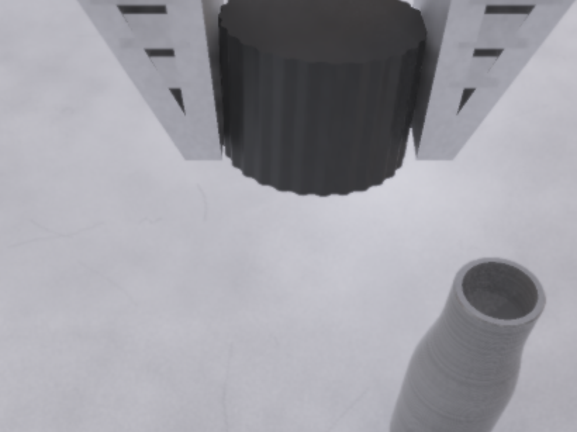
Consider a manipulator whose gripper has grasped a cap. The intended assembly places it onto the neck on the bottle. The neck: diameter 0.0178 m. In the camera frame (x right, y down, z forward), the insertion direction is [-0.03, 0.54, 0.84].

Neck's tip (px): (499,290)
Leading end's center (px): (314,145)
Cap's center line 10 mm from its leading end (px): (320,67)
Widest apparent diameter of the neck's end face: 95 px
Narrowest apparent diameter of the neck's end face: 68 px
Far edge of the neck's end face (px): (505,257)
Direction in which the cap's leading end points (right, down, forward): [-0.05, 0.65, 0.76]
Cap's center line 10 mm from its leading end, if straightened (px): (319,73)
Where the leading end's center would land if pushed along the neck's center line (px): (301,324)

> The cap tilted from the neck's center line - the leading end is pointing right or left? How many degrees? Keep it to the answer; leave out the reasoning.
2 deg right

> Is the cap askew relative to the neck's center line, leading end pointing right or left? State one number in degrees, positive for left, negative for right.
-2

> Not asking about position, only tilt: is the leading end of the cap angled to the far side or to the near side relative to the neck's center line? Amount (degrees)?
8 deg to the near side

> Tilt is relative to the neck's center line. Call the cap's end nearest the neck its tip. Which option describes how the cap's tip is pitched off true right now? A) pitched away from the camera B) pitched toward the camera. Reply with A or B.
B

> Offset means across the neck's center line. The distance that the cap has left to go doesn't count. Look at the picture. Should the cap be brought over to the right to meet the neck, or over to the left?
right

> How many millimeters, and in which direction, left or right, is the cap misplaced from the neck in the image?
33.7 mm, left

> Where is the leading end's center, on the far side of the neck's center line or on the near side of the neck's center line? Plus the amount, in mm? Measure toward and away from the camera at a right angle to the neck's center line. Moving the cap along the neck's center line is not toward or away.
19.9 mm to the near side

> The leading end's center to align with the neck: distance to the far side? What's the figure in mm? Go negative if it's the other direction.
+19.9
